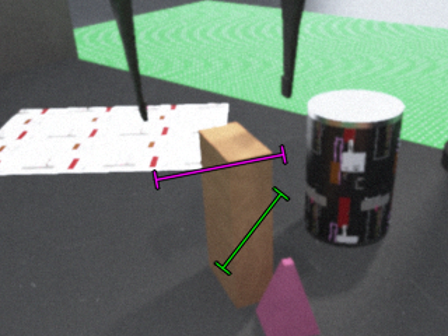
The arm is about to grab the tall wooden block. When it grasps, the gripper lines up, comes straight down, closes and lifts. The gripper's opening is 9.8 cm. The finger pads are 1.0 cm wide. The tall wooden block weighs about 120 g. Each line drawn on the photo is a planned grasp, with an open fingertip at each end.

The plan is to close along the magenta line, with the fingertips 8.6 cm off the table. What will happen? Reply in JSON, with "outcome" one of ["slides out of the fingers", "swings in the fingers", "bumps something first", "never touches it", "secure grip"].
{"outcome": "secure grip"}
